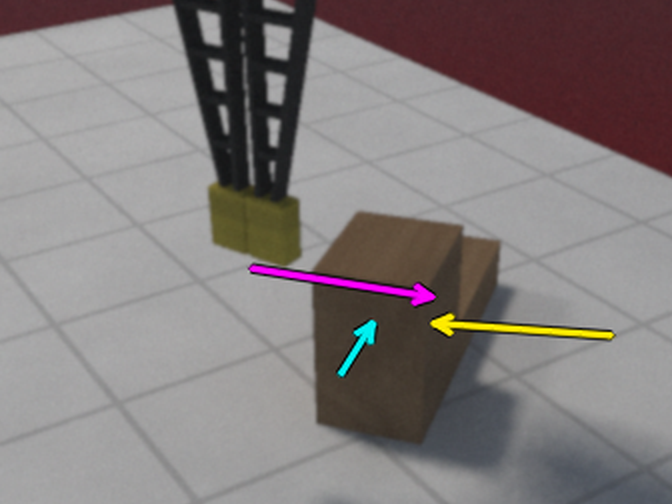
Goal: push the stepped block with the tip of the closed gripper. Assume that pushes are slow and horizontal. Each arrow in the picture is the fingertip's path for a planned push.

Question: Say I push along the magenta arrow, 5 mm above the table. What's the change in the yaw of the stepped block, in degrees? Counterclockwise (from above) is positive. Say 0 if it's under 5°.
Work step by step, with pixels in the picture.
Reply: The push goes from (252, 268) to (431, 296).
In the picture, it goes mostly right.
The center of mass is at (405, 314). Projected to the push's height, it's at (404, 353).
The push's line passes above the center of mass.
Pushing right, above the center of mass, turns it clockwise.
Answer: -25
